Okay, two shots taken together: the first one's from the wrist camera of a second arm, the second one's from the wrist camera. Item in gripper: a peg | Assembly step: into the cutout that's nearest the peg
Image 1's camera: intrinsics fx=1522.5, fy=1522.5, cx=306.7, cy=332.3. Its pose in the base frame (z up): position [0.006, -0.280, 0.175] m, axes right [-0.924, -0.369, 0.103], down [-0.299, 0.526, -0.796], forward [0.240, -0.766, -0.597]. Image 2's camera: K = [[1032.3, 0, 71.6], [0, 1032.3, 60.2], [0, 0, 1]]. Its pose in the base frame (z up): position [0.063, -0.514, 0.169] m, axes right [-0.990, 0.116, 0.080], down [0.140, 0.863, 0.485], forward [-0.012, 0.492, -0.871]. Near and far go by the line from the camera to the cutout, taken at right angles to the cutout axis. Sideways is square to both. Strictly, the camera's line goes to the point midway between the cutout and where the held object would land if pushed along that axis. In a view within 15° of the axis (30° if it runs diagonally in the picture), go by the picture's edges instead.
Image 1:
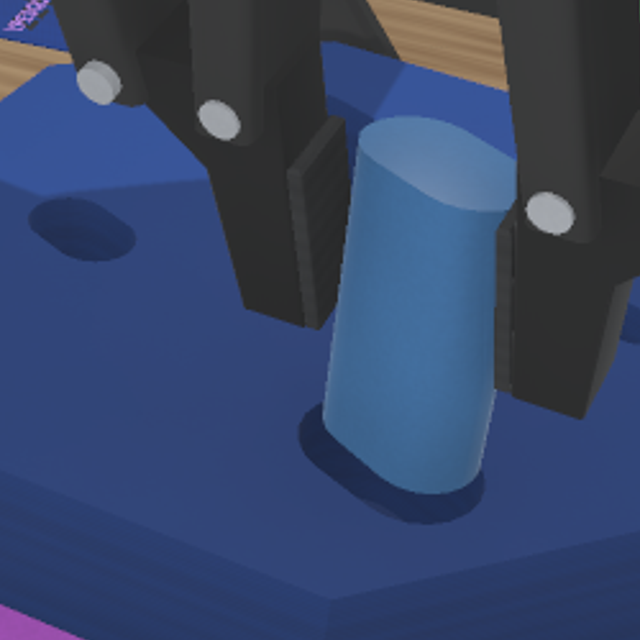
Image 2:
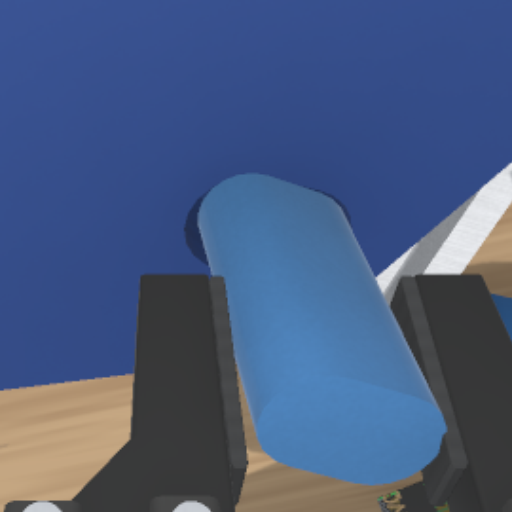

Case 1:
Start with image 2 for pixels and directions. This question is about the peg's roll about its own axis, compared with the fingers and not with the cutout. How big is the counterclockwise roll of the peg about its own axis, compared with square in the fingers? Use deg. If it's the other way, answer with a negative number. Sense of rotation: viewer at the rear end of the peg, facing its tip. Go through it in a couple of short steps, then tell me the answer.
Across its tip, its midline runs from [203, 200] to [337, 243]
Square in the fingers, that would run from [196, 225] to [347, 219]
So it's rolled about 23° clockwise
=> -23

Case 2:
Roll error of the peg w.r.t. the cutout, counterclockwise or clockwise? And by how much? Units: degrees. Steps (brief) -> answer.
Across its tip, its midline runs from [203, 200] to [337, 243]
Matched to the cutout, that would run from [201, 206] to [340, 238]
So it's rolled about 5° clockwise
=> Clockwise, 5 degrees

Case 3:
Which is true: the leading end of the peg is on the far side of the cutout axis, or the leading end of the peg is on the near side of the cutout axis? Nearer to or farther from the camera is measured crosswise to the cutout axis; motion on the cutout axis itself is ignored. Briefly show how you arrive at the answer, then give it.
Image 2: tip at [272, 222], cutout at [268, 230]
Image 1: tip at [400, 437], cutout at [390, 456]
Let g be the gap along the axis, d the offset away from image 2's camera, and s the offset to the right in image 2
s ≈ 0.9 mm
In image 2 it looks -0.9 mm out along the axis: 0.66 g + 0.75 d = -0.9
In image 1 it looks 2.5 mm out along the axis: 0.76 g - 0.65 d + 0.03 s = 2.5
Solving: g = 1.3 mm, d = -2.3 mm
=> Near side

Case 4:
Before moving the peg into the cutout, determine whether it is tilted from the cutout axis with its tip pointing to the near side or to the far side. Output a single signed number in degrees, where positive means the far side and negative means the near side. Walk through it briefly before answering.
If it were straight, the peg would be seen about 41° from end-on
It's seen about 39° from end-on
Its rear end leans 41 - 39 = 2° to the near side, so its tip points to the far side
=> +2

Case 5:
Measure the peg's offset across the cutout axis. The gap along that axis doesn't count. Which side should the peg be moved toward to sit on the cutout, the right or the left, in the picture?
left
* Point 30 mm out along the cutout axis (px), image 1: [428, 250]
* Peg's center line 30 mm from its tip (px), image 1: [436, 225]
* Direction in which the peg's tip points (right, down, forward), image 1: [-0.10, 0.82, 0.57]
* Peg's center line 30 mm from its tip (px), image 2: [331, 378]
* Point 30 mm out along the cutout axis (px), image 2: [330, 390]
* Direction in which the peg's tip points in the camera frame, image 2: [-0.06, -0.46, 0.89]
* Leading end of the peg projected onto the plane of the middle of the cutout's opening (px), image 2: [269, 217]
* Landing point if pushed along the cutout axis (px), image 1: [398, 445]
